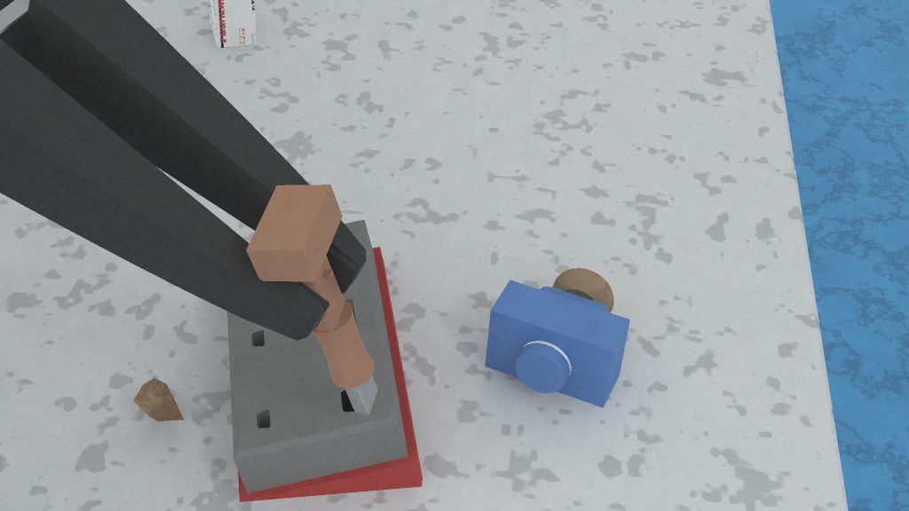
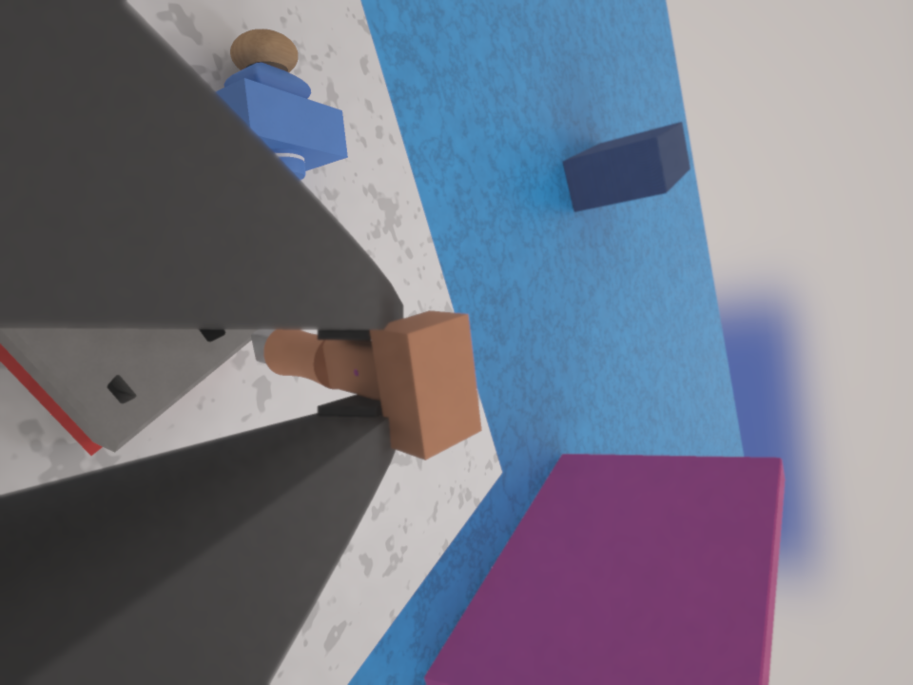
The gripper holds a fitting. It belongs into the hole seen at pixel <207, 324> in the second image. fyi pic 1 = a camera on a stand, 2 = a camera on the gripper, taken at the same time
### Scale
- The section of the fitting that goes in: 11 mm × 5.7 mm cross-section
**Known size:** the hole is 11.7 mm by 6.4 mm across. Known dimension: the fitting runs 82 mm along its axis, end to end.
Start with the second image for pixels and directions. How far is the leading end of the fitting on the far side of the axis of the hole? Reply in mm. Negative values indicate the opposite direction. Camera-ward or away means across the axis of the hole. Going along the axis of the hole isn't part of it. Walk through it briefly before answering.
The second image: leading end at (261,345), hole at (207,324)
The first image: leading end at (365,402), hole at (351,399)
Let g be the gap along the axis, d the offset away from the second image's camera, and s the offset downward in the second image
s ≈ 4.9 mm
In the second image it looks 15.5 mm out along the axis: 0.43 g + 0.9 d - 0.03 s = 15.5
In the first image it looks -2.2 mm out along the axis: 0.69 g - 0.55 d - 0.47 s = -2.2
Solving: g = 10.1 mm, d = 12.5 mm
Answer: 12.5
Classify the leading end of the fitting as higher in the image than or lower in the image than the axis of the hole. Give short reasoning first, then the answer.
Leading end at (261,345), hole at (207,324)
Gap along the axis ≈ 10.2 mm
Pushed straight in, it lands at (244,343)
Its miss has a component of 15.9 px toward the bottom of the picture
Scale that way ≈ 3.26 px/mm
Offset = 15.9 / 3.26 = 4.9 mm
Answer: lower
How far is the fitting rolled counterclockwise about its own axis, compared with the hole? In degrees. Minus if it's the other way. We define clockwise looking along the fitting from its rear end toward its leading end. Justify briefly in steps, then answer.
Across its leading end, its midline runs from (258,329) to (264,361)
Matched to the hole, that would run from (252,331) to (270,358)
So it's rolled about 23° clockwise
Answer: -23
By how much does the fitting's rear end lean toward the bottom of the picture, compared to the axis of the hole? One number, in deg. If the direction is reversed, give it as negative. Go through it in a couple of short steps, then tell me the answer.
Leading end at (261,345)
50 mm back along its center line: (357,366)
If it were straight, that would be at (365,356)
The difference has a component of 10.1 px toward the bottom of the picture
At about 4.05 px/mm, that's 10.1 / 4.05 = 2.5 mm
Its rear end leans asin(2.5 / 50) = 3° that way, so its leading end points toward the top of the picture
Answer: 3
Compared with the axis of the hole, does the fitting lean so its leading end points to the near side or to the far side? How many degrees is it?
3 degrees to the far side
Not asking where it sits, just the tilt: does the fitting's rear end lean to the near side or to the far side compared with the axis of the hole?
near side
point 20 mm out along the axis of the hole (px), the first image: (338,359)
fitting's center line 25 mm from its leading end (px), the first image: (344,350)
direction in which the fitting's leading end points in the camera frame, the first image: [0.22, 0.71, 0.67]
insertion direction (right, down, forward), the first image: [0.16, 0.73, 0.66]
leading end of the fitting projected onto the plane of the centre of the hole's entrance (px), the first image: (372,422)
